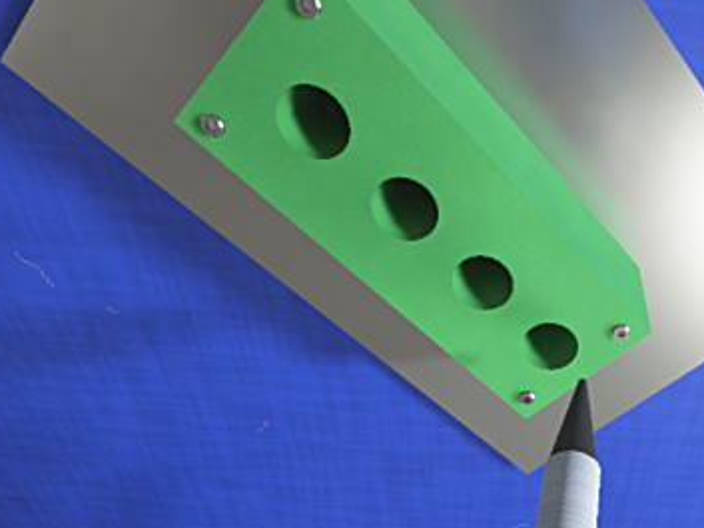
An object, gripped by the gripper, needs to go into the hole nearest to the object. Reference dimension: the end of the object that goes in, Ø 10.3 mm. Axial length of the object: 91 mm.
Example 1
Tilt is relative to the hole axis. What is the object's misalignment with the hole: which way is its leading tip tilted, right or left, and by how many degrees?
Right, 5 degrees

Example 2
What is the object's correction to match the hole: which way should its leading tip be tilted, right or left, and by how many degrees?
Left, 5 degrees

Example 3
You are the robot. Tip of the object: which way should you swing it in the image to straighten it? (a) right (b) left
b

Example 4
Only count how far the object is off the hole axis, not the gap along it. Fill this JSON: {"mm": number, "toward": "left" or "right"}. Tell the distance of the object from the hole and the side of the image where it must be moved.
{"mm": 8, "toward": "left"}

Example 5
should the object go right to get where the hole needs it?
no

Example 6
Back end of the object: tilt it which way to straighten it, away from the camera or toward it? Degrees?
Toward the camera, 5°

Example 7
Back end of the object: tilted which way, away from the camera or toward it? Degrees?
Away from the camera, 5°

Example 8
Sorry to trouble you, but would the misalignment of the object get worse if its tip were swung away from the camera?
No
